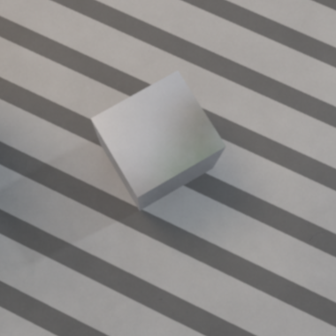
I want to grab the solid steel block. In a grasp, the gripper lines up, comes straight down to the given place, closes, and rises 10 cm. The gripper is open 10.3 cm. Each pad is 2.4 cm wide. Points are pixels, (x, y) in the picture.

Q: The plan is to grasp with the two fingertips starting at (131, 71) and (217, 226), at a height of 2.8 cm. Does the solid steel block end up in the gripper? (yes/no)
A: yes
